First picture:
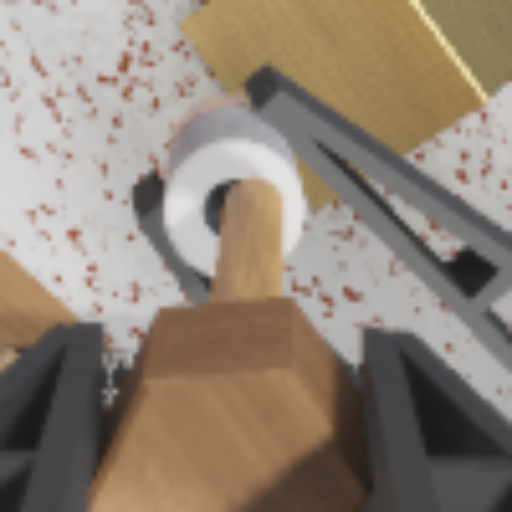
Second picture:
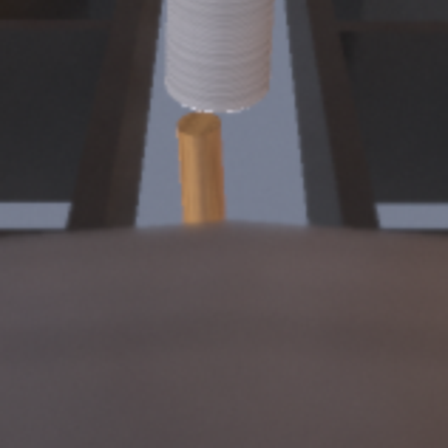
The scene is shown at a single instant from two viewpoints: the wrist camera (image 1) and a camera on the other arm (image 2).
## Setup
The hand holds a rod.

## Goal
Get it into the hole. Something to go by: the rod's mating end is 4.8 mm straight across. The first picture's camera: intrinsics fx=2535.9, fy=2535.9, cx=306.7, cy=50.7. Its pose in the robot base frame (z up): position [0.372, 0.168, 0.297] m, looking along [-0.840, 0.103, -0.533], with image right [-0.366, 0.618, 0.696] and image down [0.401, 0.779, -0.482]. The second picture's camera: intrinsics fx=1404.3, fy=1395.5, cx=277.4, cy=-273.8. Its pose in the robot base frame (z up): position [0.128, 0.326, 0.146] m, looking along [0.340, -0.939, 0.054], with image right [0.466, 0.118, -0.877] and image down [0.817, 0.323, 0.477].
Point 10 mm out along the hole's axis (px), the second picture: [214, 162]

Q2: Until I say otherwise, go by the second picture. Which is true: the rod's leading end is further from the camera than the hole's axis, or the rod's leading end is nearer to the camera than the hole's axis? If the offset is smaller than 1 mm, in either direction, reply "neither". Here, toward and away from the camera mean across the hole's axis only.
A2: neither
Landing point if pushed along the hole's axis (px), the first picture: [253, 198]

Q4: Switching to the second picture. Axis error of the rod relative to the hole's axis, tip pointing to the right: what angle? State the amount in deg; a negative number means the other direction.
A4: -4.6

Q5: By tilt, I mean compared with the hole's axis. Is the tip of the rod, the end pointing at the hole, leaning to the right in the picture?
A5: No
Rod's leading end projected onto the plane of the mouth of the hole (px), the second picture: [200, 86]
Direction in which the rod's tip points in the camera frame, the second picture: [-0.03, -0.95, -0.30]
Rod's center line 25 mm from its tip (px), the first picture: [246, 291]
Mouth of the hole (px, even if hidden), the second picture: [217, 85]
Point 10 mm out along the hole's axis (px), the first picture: [236, 231]
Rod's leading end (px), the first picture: [254, 207]
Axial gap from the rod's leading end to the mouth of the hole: 4.7 mm
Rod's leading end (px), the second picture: [199, 123]
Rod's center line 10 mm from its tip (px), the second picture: [203, 201]
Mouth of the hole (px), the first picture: [234, 210]

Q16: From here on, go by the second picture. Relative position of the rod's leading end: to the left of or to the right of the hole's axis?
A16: Left

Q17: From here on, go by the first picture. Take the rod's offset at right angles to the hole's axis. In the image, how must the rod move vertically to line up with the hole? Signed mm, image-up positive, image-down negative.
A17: -1.0 mm

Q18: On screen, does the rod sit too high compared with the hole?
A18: Yes

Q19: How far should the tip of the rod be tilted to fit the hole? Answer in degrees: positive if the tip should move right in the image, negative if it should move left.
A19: -2.5°

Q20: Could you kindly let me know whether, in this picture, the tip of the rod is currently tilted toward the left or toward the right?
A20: The tip is tilted toward the right.
